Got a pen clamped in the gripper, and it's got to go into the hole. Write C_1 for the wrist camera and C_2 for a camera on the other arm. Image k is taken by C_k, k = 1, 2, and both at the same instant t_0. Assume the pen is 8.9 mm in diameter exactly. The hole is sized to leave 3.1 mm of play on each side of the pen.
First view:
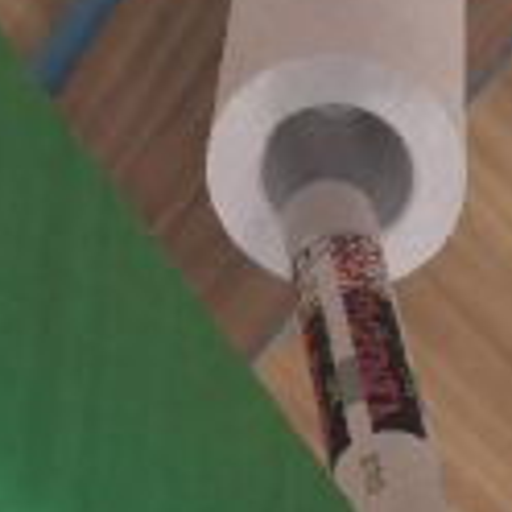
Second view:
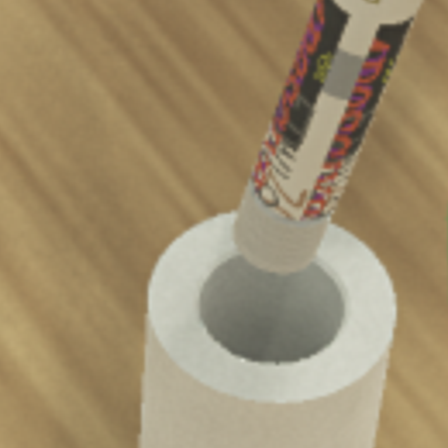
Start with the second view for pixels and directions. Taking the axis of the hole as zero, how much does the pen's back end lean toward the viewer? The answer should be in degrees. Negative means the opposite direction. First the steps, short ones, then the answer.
If it were straight, the pen would be seen about 40° from end-on
It's seen about 40° from end-on
Its back end leans 40 - 40 = 0°
So: 0

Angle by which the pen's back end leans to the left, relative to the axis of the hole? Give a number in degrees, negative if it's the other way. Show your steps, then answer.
Leading end at (272, 244)
30 mm back along its center line: (350, 46)
If it were straight, that would be at (296, 34)
The difference has a component of 55.6 px to the right
At about 10.9 px/mm, that's 55.6 / 10.9 = 5.1 mm
Its back end leans asin(5.1 / 30) = 10° that way, so its leading end points to the left
So: -10

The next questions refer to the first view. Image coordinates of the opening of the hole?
(336, 178)

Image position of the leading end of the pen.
(326, 217)

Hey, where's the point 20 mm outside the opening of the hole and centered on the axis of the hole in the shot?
(328, 297)

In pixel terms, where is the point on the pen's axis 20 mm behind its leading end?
(355, 342)

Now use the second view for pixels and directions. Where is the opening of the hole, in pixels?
(272, 302)

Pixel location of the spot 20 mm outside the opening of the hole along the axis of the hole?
(286, 174)

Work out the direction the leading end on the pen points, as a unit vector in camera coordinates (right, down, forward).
[-0.19, 0.56, 0.81]

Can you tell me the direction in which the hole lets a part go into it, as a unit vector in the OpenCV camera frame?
[-0.03, 0.59, 0.81]

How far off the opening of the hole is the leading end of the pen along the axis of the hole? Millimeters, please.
8.3 mm

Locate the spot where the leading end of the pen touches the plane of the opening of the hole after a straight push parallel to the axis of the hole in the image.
(267, 295)

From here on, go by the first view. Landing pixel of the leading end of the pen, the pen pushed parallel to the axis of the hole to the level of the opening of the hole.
(329, 170)

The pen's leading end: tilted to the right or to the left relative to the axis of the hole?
Left
